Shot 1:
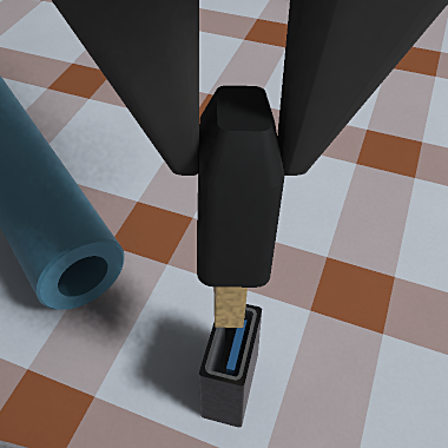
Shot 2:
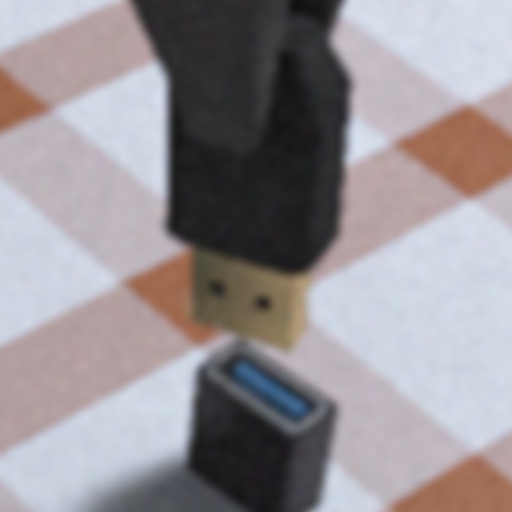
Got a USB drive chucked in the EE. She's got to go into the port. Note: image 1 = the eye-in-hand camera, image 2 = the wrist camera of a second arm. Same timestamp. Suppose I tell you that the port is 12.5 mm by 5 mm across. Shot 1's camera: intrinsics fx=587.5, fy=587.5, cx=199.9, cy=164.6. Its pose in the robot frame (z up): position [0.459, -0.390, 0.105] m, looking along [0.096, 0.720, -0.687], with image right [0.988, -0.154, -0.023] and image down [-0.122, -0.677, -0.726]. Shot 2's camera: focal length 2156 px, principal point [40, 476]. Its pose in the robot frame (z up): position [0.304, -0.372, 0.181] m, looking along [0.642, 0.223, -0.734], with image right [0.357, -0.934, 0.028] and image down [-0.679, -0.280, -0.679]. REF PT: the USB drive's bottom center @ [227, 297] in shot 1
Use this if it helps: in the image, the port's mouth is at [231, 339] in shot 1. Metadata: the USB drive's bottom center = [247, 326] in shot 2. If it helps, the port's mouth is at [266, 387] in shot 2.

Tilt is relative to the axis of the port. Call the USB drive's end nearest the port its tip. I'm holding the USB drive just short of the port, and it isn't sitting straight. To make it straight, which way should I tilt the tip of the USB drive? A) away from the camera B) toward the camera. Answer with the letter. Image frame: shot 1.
A
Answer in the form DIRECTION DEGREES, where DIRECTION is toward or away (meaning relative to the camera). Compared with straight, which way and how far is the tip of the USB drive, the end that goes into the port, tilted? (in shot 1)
toward 5
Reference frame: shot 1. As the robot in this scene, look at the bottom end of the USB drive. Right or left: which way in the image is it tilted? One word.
left
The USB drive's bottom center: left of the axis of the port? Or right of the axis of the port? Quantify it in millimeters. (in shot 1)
left, 0.9 mm
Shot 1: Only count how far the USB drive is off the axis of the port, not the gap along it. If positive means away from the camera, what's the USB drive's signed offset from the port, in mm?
+2.9 mm
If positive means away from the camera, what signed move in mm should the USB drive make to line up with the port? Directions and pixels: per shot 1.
-2.9 mm
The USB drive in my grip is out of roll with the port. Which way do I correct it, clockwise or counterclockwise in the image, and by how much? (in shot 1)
Clockwise, by 16°.
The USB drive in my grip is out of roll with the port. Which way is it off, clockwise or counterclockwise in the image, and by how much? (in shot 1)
Counterclockwise, by 16°.
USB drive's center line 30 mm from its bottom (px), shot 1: [239, 149]
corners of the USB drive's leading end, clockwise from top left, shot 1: [213, 269], [239, 269], [243, 328], [214, 328]
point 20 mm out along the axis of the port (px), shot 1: [233, 268]
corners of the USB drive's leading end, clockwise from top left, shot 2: [206, 299], [307, 331], [290, 355], [187, 322]
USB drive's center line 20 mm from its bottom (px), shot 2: [255, 170]
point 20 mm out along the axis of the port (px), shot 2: [287, 248]
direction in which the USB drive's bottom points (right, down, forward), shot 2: [0.03, 0.74, 0.67]
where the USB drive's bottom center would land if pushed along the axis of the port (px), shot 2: [240, 381]
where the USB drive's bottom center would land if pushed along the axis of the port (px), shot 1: [227, 324]
